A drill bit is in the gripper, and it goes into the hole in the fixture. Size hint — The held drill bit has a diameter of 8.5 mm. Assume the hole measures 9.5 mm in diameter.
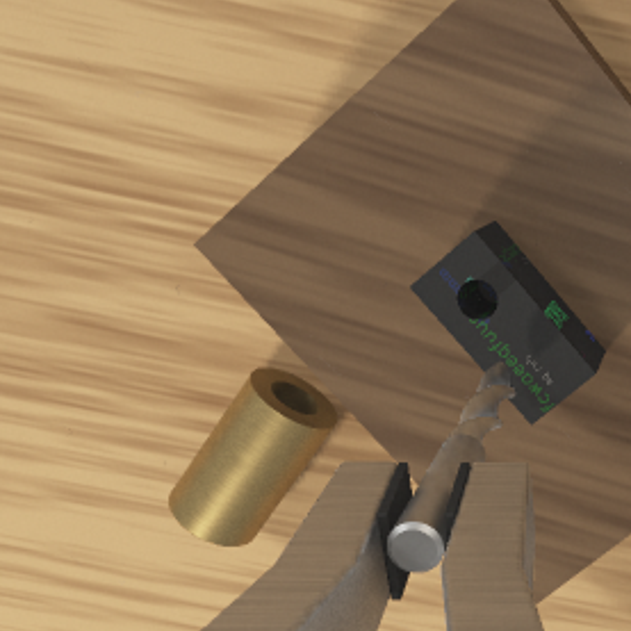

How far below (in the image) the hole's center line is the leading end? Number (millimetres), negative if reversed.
+17
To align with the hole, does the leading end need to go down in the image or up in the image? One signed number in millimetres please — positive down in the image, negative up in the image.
-17
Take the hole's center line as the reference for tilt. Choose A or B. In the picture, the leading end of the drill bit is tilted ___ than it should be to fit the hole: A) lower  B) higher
B
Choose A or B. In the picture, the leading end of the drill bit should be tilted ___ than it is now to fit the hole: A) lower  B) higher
A
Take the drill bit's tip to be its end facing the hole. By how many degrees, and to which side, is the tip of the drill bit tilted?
2.6° to the left
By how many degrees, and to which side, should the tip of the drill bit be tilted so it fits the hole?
2.6° to the right
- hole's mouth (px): [477, 299]
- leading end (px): [502, 378]
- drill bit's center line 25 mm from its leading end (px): [485, 412]
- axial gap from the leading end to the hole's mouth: 6 mm
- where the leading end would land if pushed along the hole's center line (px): [507, 372]
